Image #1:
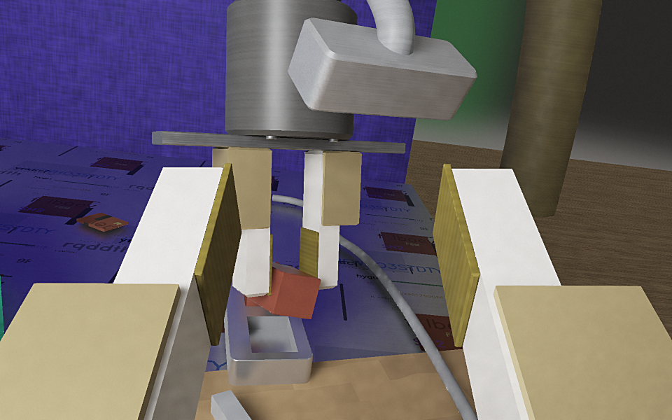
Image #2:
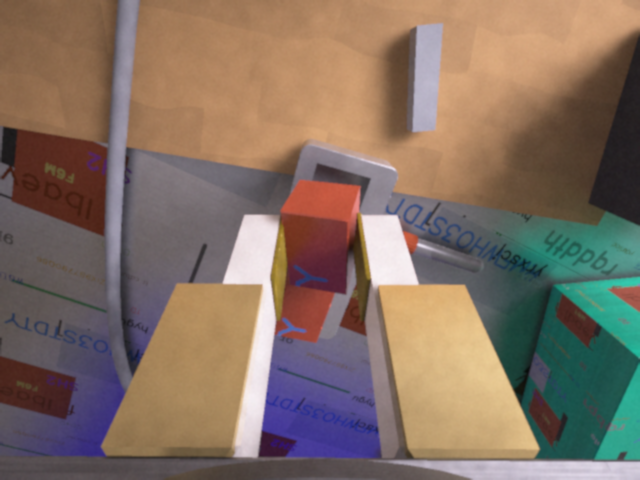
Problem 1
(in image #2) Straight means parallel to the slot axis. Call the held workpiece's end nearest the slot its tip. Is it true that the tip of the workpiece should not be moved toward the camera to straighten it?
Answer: Yes
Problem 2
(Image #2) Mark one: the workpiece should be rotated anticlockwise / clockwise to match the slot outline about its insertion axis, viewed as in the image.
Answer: clockwise
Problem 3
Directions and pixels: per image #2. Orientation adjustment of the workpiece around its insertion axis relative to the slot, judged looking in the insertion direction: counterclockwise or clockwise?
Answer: clockwise
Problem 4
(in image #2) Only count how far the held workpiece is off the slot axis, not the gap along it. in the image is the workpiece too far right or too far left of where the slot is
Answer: too far left
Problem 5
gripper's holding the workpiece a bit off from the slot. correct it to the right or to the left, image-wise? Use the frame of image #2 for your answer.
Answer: to the right
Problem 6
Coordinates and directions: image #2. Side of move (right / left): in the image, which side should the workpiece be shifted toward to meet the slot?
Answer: Right
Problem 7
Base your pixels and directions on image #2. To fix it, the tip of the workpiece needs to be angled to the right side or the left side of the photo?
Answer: It needs to be angled to the left side.
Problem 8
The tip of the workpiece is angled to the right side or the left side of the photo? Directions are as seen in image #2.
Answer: It is angled to the right side.
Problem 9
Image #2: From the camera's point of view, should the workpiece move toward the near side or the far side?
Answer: Toward the far side.
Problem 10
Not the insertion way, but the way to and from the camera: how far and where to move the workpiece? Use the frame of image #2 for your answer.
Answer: 1.5 mm farther from the camera
